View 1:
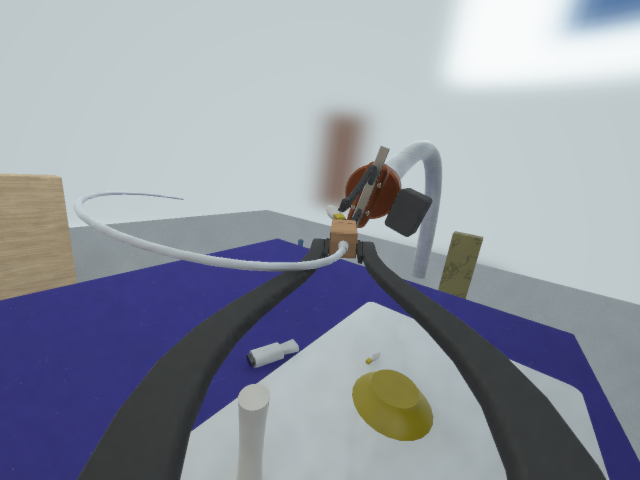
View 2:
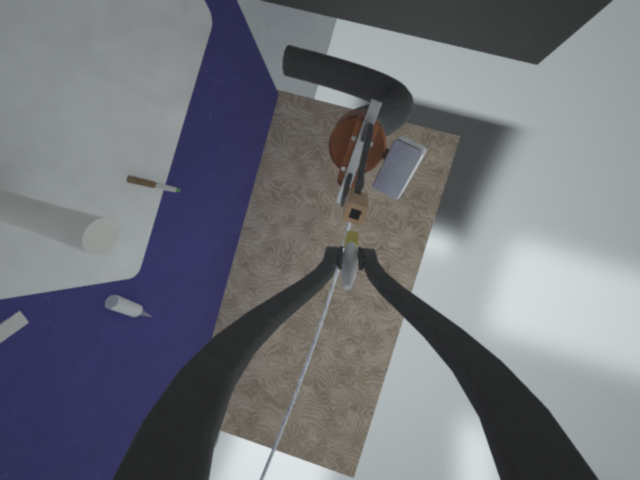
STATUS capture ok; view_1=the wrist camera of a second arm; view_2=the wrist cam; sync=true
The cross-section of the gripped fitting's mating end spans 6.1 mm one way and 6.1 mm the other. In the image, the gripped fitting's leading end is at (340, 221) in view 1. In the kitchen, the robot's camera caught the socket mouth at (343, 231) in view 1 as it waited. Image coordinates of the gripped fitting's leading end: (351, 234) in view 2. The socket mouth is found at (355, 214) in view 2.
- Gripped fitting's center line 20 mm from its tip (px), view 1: (333, 212)
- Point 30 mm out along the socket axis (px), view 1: (343, 218)
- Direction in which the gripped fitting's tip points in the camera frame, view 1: [0.18, 0.40, -0.90]
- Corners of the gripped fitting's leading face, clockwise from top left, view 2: (348, 229), (358, 232), (355, 239), (344, 236)
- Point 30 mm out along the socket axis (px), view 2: (354, 238)
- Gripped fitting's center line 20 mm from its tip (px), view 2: (349, 263)
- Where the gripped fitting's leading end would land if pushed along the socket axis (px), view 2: (352, 216)
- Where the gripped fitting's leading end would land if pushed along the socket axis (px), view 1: (340, 232)

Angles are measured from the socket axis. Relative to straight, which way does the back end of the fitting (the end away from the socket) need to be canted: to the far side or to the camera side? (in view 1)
Far side

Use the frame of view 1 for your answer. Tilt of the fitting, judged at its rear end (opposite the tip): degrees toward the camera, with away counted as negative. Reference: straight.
5°

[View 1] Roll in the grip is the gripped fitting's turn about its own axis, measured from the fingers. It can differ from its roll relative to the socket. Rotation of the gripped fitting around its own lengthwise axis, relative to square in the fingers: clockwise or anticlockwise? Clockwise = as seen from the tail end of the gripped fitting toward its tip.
Clockwise

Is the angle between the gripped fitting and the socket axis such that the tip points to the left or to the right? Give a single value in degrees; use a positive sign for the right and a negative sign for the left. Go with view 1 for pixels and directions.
16

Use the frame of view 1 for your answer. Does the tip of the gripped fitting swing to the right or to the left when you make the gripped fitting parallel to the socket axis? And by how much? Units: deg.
16° left

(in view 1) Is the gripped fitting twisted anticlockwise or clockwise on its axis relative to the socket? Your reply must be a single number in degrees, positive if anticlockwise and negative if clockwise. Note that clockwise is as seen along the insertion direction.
1
